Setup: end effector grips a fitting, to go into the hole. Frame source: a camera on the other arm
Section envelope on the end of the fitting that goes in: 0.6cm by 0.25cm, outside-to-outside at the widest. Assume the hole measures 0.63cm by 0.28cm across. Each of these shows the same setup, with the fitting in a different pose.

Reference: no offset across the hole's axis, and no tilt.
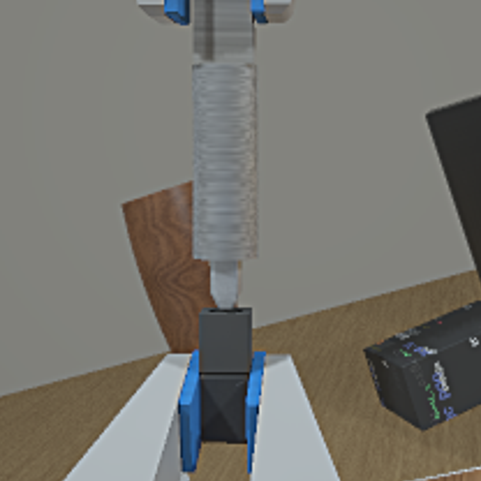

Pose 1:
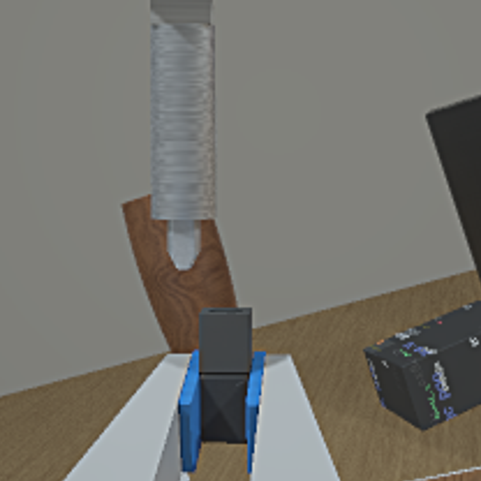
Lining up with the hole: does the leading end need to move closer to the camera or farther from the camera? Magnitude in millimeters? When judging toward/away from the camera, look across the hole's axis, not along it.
closer, 1.3 mm
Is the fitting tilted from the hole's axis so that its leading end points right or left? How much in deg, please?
0 deg
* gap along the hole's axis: 8.0 mm
